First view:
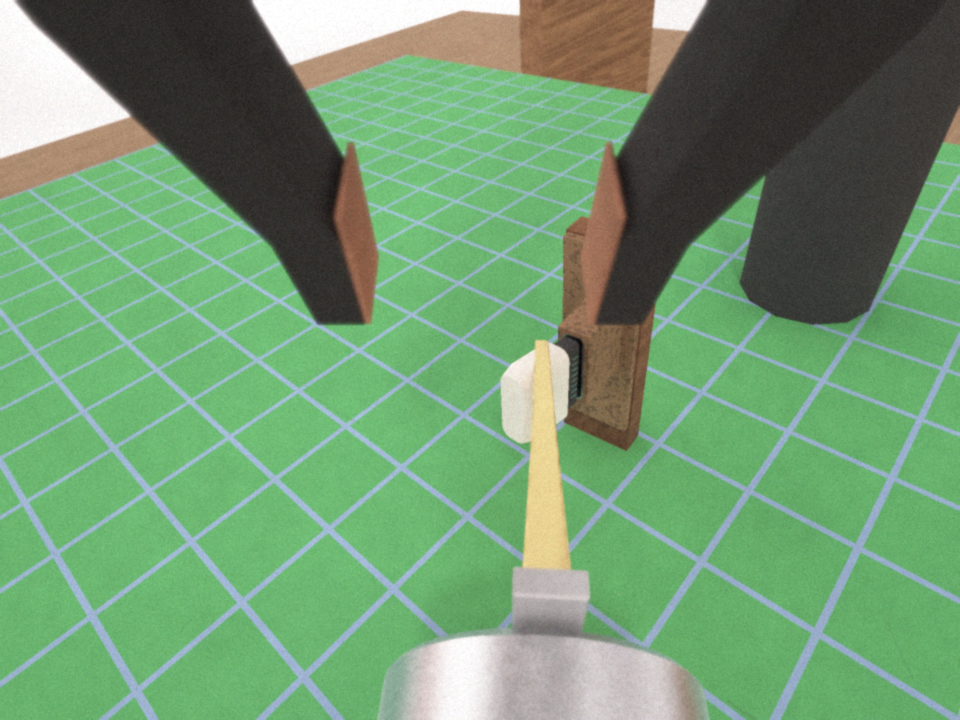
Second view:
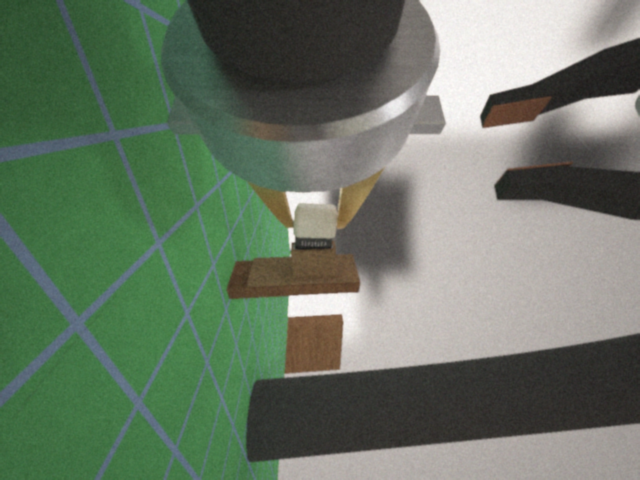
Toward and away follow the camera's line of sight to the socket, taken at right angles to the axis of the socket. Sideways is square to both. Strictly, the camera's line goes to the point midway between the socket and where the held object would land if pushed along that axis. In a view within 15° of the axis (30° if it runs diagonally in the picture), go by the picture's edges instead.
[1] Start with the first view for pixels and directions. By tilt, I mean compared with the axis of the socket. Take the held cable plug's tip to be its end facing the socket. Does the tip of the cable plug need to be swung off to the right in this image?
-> No.
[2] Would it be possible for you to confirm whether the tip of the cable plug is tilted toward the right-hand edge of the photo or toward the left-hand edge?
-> It is tilted toward the right-hand edge.
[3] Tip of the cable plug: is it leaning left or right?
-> Right.
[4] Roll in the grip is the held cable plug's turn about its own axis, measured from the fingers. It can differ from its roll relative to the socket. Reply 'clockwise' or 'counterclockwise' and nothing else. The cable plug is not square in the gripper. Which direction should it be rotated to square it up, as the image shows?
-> clockwise
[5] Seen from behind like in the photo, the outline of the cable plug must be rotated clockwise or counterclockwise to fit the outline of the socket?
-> clockwise
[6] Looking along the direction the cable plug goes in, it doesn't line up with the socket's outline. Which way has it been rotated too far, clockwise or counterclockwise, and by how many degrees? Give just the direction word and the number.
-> counterclockwise 3
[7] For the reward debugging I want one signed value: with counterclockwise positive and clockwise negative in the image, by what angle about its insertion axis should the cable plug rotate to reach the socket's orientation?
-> -3°
